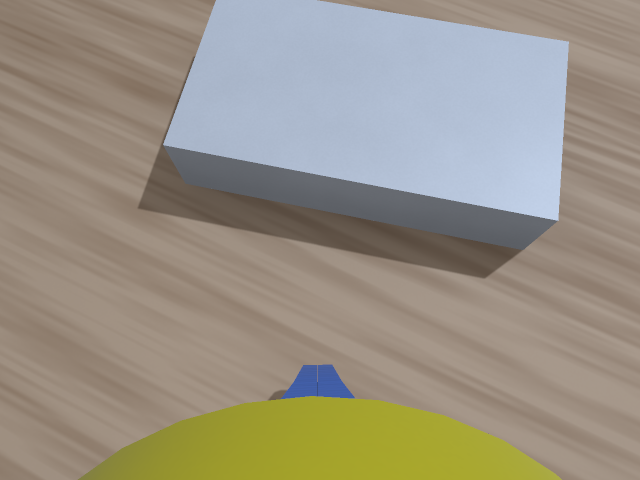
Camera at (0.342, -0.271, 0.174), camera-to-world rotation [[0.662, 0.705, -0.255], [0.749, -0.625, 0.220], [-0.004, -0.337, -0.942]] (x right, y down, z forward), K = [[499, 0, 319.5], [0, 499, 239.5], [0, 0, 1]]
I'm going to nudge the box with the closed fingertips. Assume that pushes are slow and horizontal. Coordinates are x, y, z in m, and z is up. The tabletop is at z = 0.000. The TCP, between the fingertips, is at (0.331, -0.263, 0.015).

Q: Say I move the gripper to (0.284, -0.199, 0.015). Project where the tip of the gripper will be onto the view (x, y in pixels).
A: (363, 150)

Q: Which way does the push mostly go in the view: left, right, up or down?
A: up

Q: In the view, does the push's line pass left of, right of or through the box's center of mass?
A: Through it

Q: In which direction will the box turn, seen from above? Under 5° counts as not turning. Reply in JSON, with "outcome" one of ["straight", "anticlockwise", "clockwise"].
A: {"outcome": "straight"}
